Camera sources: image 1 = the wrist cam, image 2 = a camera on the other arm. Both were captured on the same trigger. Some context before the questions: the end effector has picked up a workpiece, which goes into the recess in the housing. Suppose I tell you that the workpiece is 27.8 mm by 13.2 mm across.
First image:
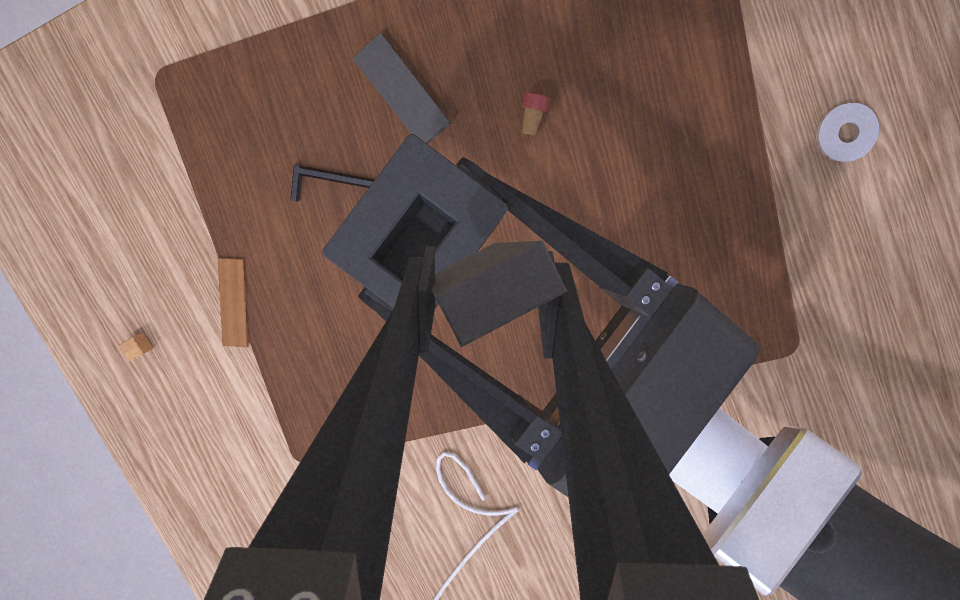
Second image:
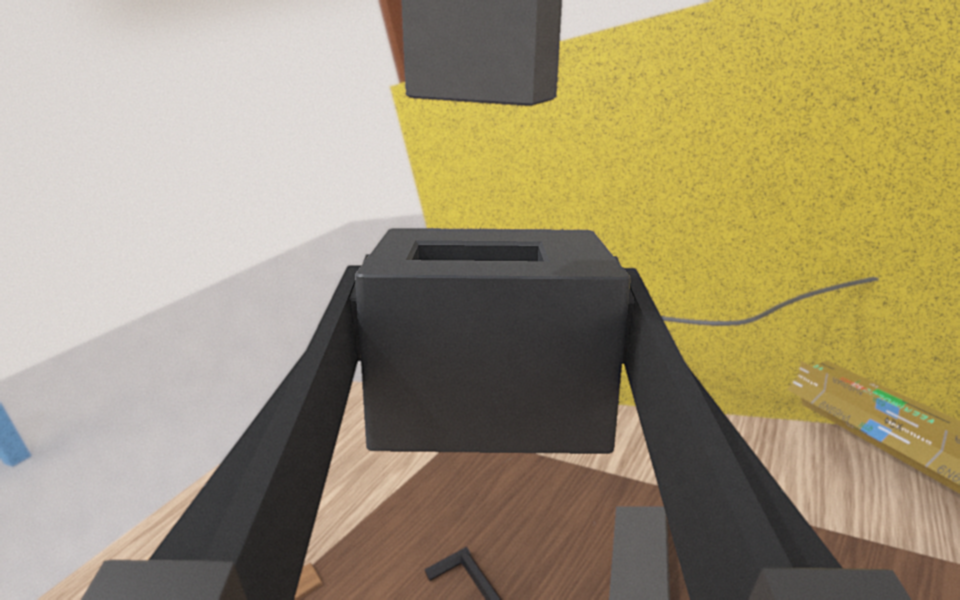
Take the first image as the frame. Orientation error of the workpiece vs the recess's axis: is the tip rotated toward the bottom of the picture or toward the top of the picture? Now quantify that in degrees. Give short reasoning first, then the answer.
Tip at x=468, y=276
50 mm back along its center line: x=485, y=285
If it were straight, that would be at x=470, y=274
The difference has a component of 10.7 px toward the bottom of the picture
At about 3.58 px/mm, that's 10.7 / 3.58 = 3.0 mm
Its back end leans asin(3.0 / 50) = 3° that way, so its tip points toward the top of the picture
Answer: 3 degrees up
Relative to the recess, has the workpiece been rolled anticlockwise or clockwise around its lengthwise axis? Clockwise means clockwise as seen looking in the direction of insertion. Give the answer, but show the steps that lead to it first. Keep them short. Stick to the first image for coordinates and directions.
Across its tip, its midline runs from x=436, y=293 to x=500, y=260
Matched to the recess, that would run from x=446, y=305 to x=490, y=247
So it's rolled about 26° clockwise
Answer: clockwise
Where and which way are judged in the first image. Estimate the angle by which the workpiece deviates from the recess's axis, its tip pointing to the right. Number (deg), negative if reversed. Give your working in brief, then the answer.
Tip at x=468, y=276
50 mm back along its center line: x=485, y=285
If it were straight, that would be at x=470, y=274
The difference has a component of 15.0 px to the right
At about 3.58 px/mm, that's 15.0 / 3.58 = 4.2 mm
Its back end leans asin(4.2 / 50) = 5° that way, so its tip points to the left
Answer: -5
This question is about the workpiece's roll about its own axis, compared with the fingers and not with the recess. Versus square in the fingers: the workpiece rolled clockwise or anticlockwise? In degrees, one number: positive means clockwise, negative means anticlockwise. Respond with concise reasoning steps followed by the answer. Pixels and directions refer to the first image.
Across its tip, its midline runs from x=436, y=293 to x=500, y=260
Square in the fingers, that would run from x=431, y=275 to x=504, y=277
So it's rolled about 29° anticlockwise
Answer: -29
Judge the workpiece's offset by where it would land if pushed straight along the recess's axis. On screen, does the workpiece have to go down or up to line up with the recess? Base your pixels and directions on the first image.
Up
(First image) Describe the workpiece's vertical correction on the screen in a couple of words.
Move it up
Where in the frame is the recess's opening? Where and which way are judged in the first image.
x=413, y=239
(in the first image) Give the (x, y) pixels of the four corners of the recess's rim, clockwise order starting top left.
x=419, y=193, x=456, y=221, x=408, y=285, x=370, y=257
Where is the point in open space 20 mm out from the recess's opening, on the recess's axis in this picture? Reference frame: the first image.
x=409, y=235
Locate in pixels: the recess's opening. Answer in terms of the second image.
x=478, y=250
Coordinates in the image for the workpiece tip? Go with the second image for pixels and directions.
x=481, y=99
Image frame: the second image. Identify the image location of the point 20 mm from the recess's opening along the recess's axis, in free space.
x=478, y=175
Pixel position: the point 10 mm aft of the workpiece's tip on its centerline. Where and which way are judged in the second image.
x=481, y=46
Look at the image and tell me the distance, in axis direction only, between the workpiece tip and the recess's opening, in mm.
38.6
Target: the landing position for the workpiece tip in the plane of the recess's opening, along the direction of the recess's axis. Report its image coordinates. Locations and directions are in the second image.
x=479, y=280
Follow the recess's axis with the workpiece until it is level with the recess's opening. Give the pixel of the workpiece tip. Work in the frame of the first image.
x=467, y=277
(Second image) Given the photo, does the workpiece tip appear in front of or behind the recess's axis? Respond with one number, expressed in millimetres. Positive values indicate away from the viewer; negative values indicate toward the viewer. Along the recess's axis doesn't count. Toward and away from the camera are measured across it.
-28.1
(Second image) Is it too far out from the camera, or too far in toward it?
Too far in toward the camera, 28.1 mm.
